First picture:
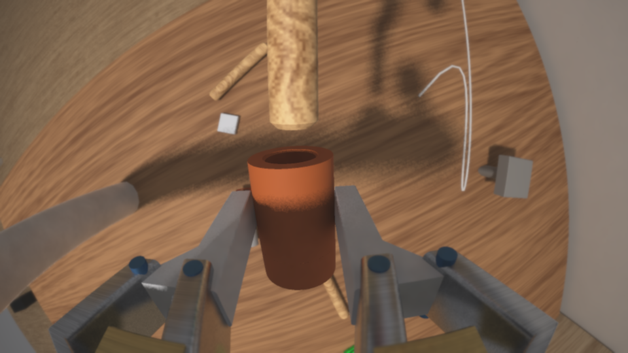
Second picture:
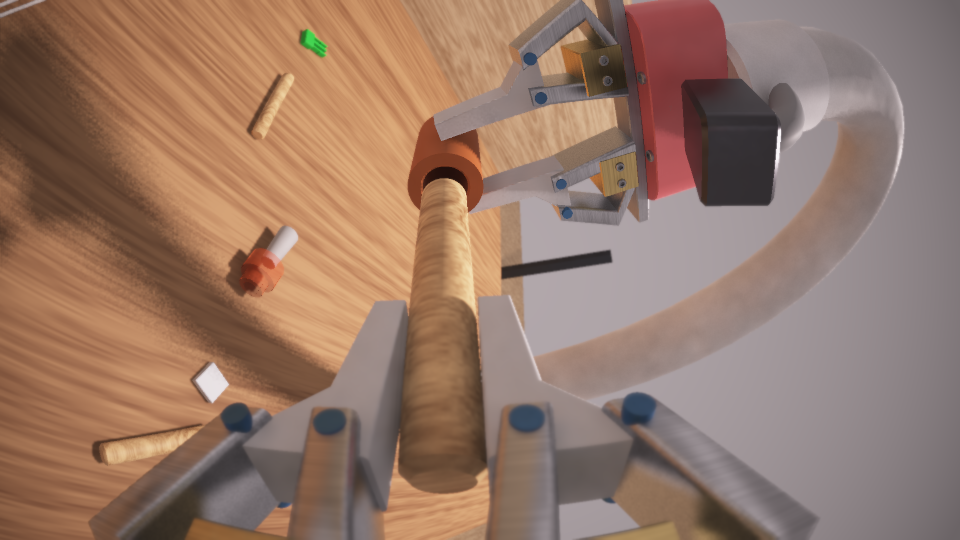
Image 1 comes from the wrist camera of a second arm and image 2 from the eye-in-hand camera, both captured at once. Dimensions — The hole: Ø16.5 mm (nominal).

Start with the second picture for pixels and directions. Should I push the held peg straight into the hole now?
Not yet. Swing the held peg's tail end 3 degrees to the far side, pivoting on its tip. Move the held peg 2.1 mm to the far side. Then push it straight in.
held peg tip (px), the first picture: [294, 126]
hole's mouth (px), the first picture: [290, 155]
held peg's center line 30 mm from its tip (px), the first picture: [292, 29]
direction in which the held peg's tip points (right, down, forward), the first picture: [0.01, 0.93, 0.37]
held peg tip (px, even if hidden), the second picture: [444, 195]
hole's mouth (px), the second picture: [445, 187]
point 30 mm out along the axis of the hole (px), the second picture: [442, 236]
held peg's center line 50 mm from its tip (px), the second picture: [442, 295]
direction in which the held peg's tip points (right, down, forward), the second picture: [-0.07, -0.62, 0.78]
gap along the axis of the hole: 9.4 mm
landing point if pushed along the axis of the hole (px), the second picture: [444, 182]
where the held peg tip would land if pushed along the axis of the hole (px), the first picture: [296, 155]
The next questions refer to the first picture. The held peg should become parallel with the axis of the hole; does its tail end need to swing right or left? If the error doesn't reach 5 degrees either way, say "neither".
neither
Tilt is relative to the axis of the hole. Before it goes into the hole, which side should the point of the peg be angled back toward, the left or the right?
It should be angled back toward the right.
